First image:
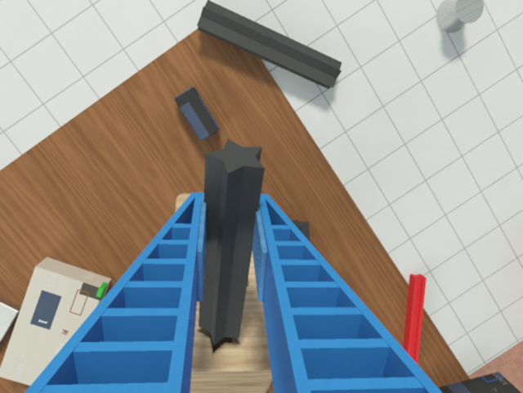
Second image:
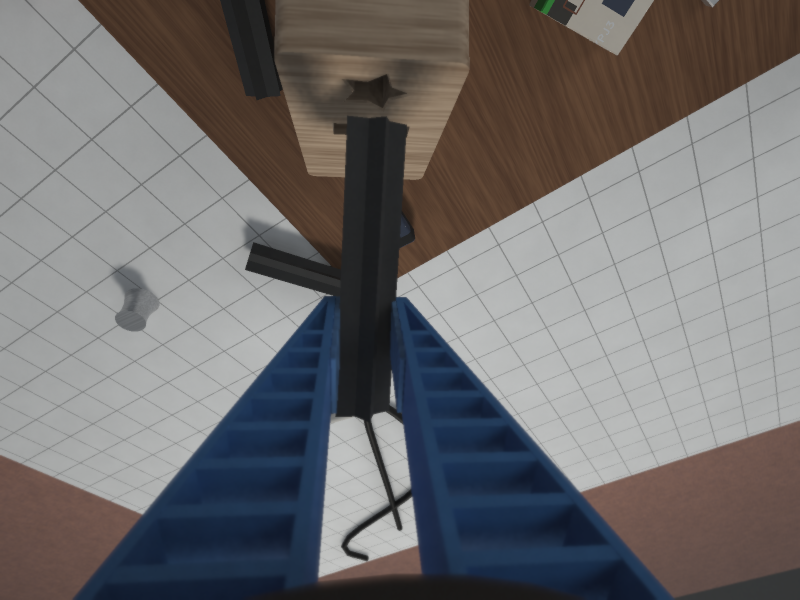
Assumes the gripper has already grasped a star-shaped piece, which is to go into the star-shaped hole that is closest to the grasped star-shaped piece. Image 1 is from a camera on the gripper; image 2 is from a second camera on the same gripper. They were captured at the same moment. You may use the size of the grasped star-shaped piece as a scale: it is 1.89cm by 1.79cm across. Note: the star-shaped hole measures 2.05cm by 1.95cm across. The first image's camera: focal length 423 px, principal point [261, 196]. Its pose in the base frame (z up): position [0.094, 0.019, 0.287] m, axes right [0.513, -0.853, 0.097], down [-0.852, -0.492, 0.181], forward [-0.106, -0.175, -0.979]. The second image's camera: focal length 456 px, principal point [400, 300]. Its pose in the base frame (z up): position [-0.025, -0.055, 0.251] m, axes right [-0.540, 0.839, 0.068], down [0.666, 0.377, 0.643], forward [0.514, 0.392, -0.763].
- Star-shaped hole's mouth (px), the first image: [220, 330]
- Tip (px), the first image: [220, 326]
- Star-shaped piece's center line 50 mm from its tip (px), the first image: [228, 250]
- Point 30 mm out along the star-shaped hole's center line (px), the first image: [222, 306]
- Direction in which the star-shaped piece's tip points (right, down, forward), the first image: [-0.12, 0.77, 0.63]
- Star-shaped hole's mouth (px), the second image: [373, 93]
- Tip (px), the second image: [374, 121]
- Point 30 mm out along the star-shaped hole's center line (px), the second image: [373, 189]
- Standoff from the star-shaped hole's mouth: 9.9 mm
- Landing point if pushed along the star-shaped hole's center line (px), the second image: [374, 90]
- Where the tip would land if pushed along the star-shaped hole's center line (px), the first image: [220, 333]
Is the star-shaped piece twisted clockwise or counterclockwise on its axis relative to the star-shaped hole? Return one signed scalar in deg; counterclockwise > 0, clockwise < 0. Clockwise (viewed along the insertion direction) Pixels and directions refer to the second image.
0
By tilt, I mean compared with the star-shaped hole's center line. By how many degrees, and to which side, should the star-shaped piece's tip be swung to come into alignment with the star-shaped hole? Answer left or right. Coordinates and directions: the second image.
3 degrees, left
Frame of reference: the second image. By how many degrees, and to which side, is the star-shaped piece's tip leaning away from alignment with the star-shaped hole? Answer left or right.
3 degrees, right
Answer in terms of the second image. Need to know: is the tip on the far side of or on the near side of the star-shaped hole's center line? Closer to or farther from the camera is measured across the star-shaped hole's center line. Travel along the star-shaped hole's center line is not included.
Near side
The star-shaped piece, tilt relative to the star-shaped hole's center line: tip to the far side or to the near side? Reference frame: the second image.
Near side
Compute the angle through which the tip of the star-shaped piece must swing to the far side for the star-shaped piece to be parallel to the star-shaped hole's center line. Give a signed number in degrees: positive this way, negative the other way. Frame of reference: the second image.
14
